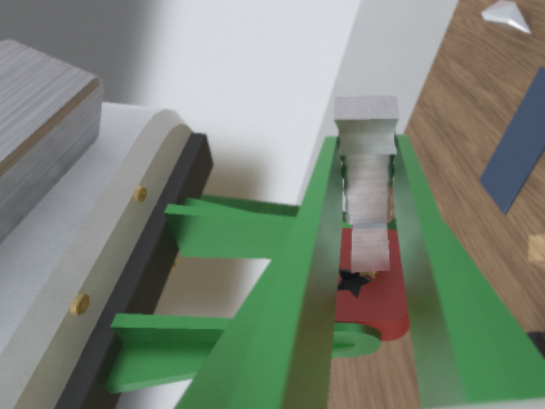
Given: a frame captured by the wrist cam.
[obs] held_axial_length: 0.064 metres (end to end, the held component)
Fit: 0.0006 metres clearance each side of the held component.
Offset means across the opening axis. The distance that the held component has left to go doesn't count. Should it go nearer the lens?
Yes
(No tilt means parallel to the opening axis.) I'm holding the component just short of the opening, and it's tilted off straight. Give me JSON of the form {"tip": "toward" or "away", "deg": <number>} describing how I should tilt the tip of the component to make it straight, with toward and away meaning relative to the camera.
{"tip": "away", "deg": 1.5}
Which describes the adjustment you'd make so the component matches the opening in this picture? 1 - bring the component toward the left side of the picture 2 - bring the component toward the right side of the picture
1
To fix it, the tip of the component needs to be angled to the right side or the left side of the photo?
It needs to be angled to the left side.
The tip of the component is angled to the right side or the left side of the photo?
It is angled to the right side.
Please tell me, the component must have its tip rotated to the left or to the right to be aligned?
To the left.
